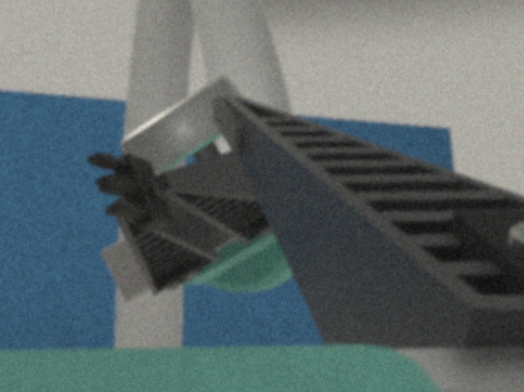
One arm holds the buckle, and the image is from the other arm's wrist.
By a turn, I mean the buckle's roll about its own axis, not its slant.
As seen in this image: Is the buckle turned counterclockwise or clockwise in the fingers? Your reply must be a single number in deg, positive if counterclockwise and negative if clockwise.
-7

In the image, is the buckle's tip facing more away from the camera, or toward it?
toward

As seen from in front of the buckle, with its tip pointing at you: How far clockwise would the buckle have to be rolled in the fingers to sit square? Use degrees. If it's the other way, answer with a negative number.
-7

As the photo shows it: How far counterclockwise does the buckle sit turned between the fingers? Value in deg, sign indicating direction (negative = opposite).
-7
